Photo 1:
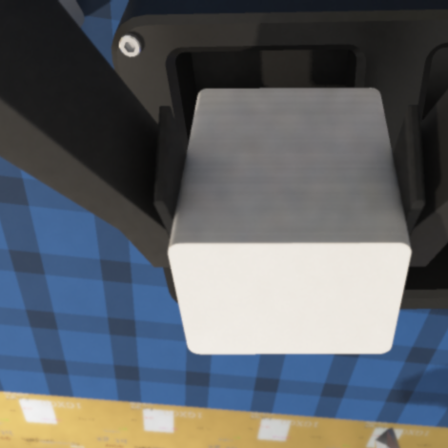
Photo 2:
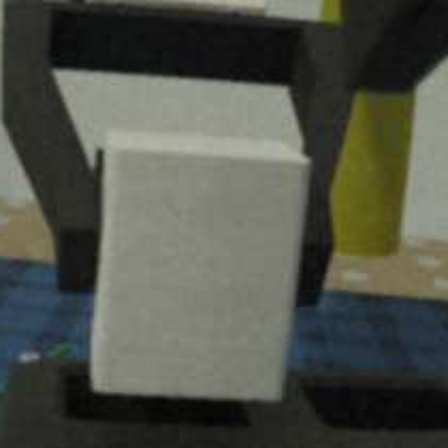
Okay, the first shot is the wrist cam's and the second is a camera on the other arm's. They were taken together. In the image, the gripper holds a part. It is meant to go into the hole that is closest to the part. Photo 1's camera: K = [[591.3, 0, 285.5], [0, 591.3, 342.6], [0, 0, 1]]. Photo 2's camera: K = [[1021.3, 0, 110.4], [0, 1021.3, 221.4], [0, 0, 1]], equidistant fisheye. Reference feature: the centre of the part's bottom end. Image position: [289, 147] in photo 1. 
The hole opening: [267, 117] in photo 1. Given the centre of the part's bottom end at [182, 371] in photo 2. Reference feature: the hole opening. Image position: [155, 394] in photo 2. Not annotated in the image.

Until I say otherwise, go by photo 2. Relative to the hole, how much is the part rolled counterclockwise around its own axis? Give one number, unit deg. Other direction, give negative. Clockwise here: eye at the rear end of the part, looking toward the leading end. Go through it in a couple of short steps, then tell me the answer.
Across its leading end, its midline runs from [91, 366] to [271, 375]
Matched to the hole, that would run from [91, 367] to [271, 375]
So it's rolled about 1° clockwise
Final answer: -1
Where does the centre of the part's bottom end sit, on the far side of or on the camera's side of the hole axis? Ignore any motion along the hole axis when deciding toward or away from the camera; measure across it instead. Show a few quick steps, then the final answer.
Photo 2: leading end at [182, 371], hole at [155, 394]
Photo 1: leading end at [289, 147], hole at [267, 117]
Let g be the gap along the axis, d the offset away from photo 2's camera, and s the offset to the right in photo 2
s ≈ 5.7 mm
In photo 2 it looks 5.8 mm out along the axis: 0.93 g + 0.37 d = 5.8
In photo 1 it looks 6.6 mm out along the axis: 0.5 g - 0.87 d + 0.04 s = 6.6
Solving: g = 7.4 mm, d = -3.0 mm
Final answer: camera's side
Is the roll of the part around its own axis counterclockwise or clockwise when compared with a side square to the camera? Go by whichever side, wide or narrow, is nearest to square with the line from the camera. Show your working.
Across its leading end, its midline runs from [91, 366] to [271, 375]
Square to the camera, that would run from [92, 362] to [273, 380]
So it's rolled about 8° counterclockwise
Final answer: counterclockwise
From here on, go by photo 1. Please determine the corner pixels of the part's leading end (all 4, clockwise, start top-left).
[196, 88], [382, 87], [368, 198], [210, 198]
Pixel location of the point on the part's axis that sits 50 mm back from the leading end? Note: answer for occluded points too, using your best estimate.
[289, 296]
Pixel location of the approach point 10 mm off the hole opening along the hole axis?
[266, 139]
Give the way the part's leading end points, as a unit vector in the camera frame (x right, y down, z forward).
[0.00, -0.77, 0.63]
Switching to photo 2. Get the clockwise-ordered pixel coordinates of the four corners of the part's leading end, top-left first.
[91, 345], [260, 354], [284, 400], [92, 391]
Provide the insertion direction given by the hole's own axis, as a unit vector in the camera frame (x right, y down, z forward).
[-0.07, 0.97, 0.21]
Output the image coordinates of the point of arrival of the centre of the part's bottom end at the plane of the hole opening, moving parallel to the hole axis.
[179, 402]
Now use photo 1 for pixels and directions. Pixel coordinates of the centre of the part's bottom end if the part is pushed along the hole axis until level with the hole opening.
[289, 130]
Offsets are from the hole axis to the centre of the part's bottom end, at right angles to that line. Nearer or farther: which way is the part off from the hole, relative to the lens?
Farther
